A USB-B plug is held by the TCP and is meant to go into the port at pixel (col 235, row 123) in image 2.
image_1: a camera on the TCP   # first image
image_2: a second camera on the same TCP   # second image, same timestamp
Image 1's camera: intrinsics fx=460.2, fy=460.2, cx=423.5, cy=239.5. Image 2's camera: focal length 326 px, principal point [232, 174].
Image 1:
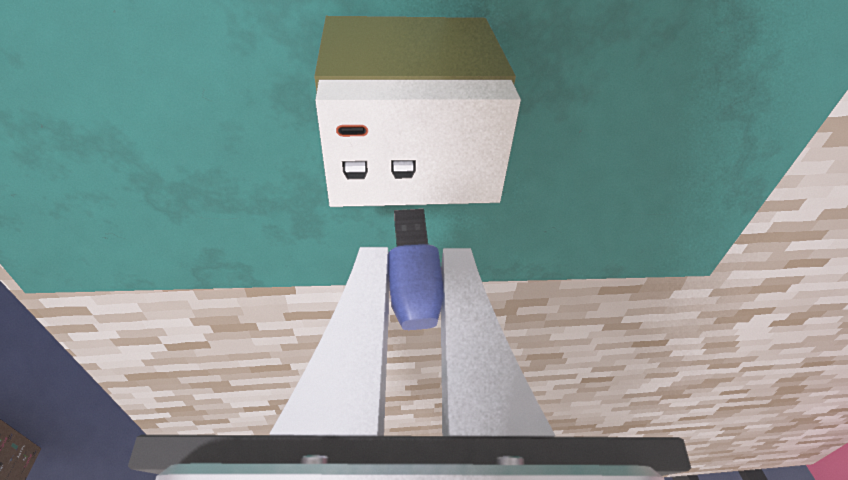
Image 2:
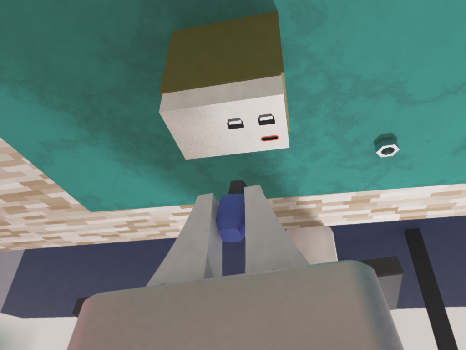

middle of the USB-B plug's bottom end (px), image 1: [408, 215]
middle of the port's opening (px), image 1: [403, 169]
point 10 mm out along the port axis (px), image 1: [405, 187]
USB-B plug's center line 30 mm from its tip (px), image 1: [419, 322]
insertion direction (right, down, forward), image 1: [-0.09, -0.70, 0.71]
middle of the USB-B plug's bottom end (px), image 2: [238, 185]
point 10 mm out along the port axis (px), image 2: [234, 138]
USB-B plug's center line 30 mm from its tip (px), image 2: [230, 234]
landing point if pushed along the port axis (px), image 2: [238, 133]
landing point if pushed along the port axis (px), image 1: [402, 149]

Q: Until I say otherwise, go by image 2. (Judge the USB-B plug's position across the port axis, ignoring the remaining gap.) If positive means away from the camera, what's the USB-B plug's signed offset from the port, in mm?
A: +8 mm

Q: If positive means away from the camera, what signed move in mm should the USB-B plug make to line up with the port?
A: -8 mm

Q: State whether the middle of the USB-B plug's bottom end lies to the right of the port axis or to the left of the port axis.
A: right

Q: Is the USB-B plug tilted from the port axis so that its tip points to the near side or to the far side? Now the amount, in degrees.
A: far side, 17°

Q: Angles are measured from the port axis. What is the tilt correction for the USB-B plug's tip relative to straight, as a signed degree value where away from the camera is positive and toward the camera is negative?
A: -17°

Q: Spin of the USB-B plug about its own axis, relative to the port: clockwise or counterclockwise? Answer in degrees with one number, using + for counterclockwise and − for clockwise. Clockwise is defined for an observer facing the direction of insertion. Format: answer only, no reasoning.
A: 1

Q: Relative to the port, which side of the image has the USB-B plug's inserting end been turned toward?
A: Right

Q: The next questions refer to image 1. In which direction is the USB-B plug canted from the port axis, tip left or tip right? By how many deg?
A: 0°

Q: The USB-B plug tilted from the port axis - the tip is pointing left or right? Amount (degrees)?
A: 0°
